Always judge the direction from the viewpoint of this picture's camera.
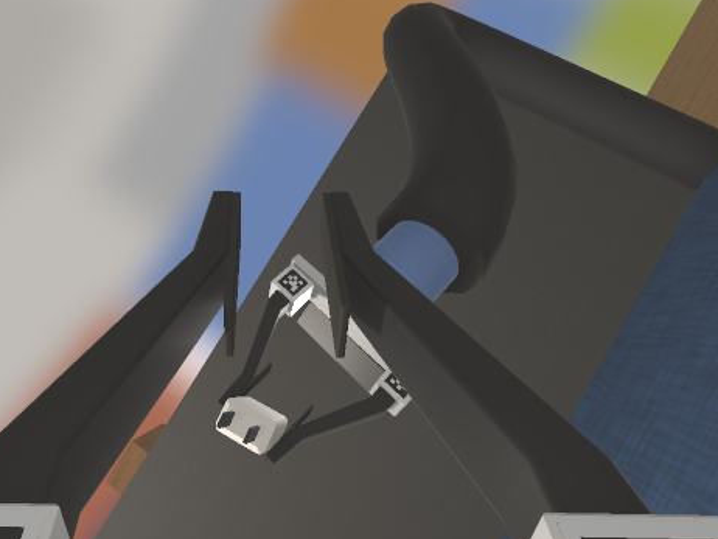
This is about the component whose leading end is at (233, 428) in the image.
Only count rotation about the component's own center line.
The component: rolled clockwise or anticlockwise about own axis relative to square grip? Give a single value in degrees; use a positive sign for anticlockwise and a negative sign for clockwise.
17.5
